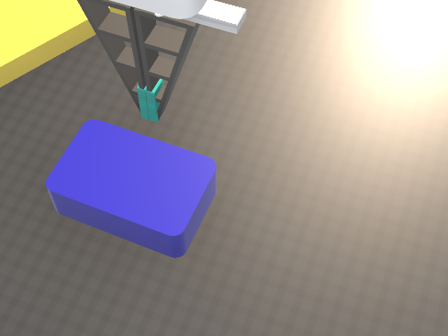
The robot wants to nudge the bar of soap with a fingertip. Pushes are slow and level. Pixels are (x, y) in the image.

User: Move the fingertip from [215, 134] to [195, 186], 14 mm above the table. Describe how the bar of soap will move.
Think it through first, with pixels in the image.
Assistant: In the image, it goes mostly down.
The center of mass is at [133, 186].
The push's line passes right of the center of mass.
Pushing down, right of the center of mass, turns it clockwise.
Answer: It slides, and turns clockwise by about 20° (seen from above).
